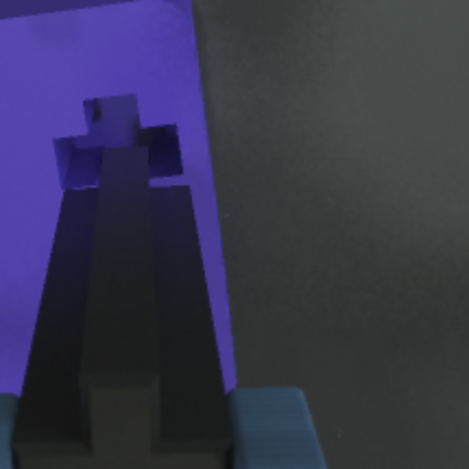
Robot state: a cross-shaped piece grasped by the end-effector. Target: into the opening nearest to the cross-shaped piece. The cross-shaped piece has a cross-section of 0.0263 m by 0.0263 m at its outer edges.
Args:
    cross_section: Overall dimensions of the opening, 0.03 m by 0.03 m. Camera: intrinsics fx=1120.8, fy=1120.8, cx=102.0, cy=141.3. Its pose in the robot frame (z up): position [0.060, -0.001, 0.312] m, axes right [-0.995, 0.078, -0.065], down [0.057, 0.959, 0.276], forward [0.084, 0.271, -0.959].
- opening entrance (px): (118, 156)
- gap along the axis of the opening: 32.6 mm
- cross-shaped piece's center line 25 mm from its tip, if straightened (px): (121, 249)
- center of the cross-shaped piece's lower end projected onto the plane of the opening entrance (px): (133, 161)
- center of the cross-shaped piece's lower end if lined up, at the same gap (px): (110, 201)

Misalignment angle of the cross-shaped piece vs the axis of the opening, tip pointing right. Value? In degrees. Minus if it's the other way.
-2

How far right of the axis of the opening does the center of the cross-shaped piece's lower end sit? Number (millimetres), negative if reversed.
+3.8

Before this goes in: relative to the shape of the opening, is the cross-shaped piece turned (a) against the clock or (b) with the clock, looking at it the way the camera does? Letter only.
b

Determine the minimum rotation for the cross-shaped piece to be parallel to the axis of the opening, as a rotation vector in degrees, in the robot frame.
[-2, 2, 0]

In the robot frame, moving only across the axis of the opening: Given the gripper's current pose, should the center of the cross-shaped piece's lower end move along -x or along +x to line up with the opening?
+x

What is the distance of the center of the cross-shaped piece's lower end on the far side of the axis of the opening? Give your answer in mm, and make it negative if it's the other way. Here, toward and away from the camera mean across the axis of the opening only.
+0.5

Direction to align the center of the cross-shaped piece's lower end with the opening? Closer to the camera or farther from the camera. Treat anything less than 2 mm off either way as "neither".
neither

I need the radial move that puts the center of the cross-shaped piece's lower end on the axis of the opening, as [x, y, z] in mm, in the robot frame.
[3.6, -1.3, 0.0]

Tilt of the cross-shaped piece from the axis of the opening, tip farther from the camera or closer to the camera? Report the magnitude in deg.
3° farther

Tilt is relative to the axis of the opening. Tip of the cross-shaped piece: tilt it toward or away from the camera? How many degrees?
Toward, 3°
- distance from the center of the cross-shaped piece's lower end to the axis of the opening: 3.8 mm
